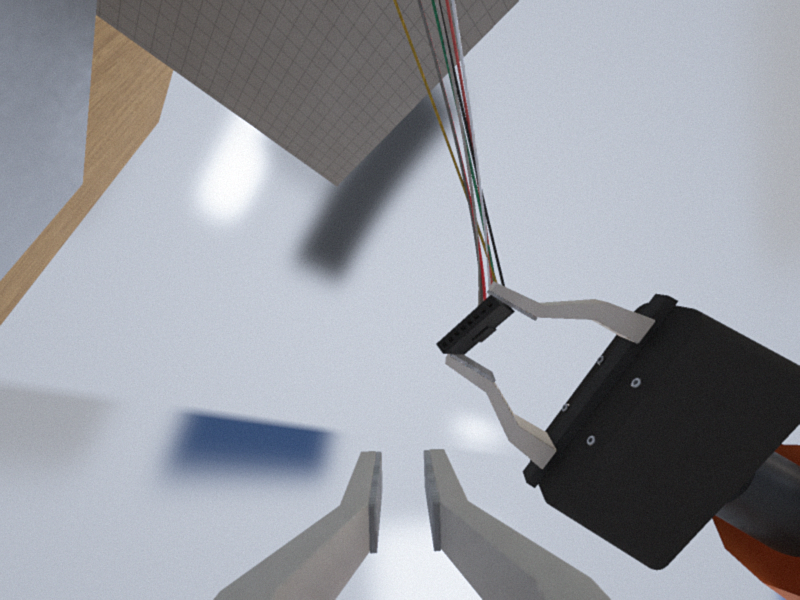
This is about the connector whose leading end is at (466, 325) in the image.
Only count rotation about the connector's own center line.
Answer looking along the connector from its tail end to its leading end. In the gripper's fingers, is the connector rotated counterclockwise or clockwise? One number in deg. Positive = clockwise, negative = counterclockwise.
-15.9
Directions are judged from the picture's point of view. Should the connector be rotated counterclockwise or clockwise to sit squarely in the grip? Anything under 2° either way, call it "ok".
counterclockwise
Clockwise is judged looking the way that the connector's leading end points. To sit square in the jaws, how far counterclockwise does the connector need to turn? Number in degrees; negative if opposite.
-15.9
